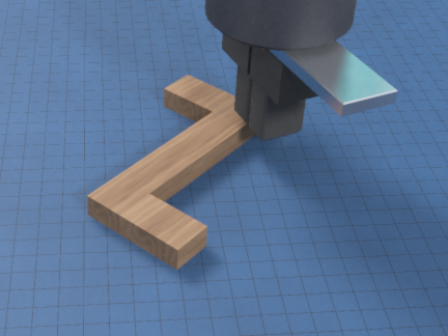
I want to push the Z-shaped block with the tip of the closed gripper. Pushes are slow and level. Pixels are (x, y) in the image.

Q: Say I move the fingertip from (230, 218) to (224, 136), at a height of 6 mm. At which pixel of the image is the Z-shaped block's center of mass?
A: (183, 159)

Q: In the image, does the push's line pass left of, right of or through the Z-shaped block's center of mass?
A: Right of it

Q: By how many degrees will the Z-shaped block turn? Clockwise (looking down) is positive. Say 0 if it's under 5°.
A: -11
